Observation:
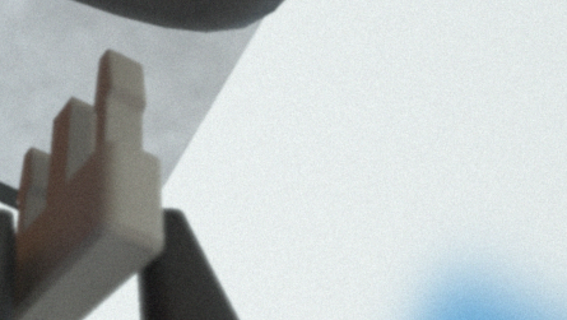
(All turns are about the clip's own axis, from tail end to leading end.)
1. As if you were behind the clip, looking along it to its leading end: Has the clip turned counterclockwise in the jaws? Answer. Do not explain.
no

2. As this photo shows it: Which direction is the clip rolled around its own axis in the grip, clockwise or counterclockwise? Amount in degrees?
clockwise, 30 degrees

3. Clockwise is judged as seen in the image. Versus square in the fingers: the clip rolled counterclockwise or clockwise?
clockwise
